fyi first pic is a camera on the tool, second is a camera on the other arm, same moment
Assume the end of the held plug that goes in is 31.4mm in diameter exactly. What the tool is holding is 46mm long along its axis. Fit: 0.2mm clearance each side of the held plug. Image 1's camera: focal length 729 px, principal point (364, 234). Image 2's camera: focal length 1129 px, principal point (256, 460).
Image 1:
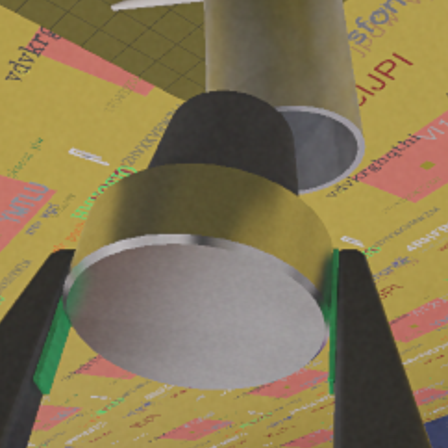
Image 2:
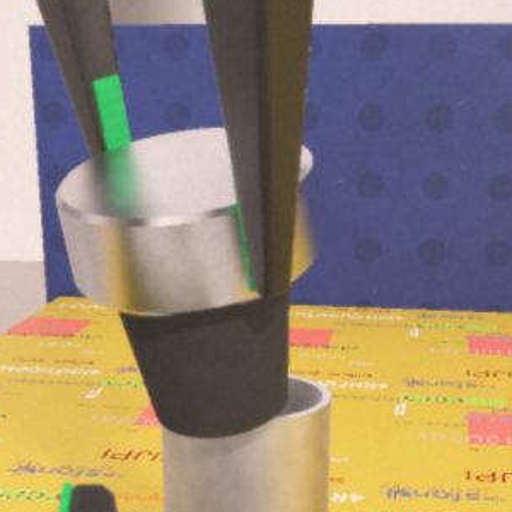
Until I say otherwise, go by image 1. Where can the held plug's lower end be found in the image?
(232, 140)
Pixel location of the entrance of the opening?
(288, 155)
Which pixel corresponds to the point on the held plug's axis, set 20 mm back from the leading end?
(219, 211)
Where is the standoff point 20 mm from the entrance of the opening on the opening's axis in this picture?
(295, 232)
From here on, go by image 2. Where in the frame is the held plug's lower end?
(221, 401)
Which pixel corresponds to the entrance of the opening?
(245, 394)
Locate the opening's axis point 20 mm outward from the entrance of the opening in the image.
(245, 299)
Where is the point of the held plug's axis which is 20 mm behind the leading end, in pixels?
(206, 307)
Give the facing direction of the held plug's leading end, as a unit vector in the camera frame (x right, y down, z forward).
[0.13, 0.82, 0.55]
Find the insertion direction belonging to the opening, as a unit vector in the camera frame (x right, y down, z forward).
[0.00, 0.94, 0.35]
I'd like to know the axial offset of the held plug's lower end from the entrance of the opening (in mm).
3.5 mm
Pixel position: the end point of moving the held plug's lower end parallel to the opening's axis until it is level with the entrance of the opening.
(221, 419)
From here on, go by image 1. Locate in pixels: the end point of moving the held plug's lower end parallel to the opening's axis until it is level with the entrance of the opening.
(231, 126)
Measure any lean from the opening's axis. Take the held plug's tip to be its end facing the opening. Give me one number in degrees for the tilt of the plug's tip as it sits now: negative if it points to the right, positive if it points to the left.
-8°
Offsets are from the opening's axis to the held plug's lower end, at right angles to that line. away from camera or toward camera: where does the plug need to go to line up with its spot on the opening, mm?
away from camera, 11.6 mm
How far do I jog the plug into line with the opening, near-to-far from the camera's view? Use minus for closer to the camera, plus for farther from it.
+11.6 mm
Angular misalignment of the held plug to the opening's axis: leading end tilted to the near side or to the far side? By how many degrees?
far side, 13°
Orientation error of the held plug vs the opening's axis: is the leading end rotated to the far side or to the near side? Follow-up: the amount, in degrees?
far side, 13°
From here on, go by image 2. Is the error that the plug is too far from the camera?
No
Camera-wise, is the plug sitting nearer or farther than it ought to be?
nearer
